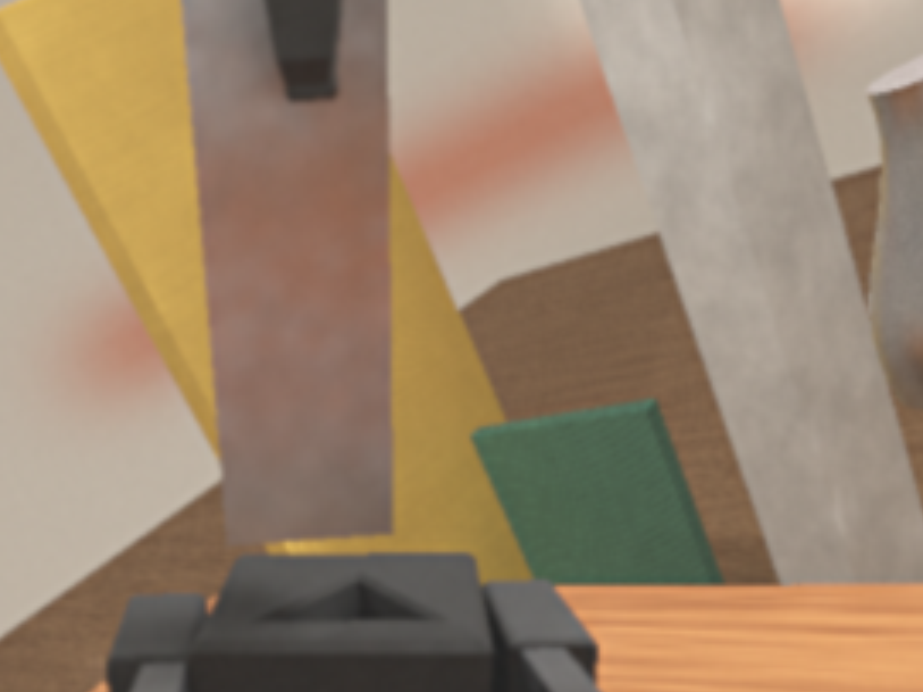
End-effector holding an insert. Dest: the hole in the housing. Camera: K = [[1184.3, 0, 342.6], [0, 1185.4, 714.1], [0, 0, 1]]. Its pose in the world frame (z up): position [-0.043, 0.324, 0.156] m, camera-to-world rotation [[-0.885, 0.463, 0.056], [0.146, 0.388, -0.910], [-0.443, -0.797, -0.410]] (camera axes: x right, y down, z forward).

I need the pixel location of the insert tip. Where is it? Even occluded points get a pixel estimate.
(306, 523)
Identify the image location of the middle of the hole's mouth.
(353, 603)
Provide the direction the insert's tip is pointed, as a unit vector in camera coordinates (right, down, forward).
[0.03, 0.87, 0.49]
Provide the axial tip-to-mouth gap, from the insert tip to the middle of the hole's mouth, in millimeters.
8.8
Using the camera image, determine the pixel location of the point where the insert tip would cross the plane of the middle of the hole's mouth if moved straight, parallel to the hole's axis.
(309, 602)
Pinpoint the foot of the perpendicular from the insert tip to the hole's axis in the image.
(352, 523)
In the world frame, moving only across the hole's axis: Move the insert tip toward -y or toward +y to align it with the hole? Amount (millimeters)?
1.2 mm +y
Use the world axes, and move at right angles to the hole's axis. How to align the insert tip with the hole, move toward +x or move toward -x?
-x
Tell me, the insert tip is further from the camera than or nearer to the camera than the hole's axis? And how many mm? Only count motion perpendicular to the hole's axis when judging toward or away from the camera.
0.6 mm further
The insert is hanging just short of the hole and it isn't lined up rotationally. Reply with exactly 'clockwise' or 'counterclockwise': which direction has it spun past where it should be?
counterclockwise
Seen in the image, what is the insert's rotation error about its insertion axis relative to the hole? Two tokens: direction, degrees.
anticlockwise 10
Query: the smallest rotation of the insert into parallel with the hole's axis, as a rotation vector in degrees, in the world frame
[6, -1, 3]
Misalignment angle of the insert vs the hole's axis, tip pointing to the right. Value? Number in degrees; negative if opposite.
1
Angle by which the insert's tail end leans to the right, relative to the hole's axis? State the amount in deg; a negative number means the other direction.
-1
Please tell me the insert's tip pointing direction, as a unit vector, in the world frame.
[0.40, -0.11, -0.91]
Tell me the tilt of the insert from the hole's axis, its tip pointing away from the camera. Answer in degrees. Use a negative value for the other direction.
6
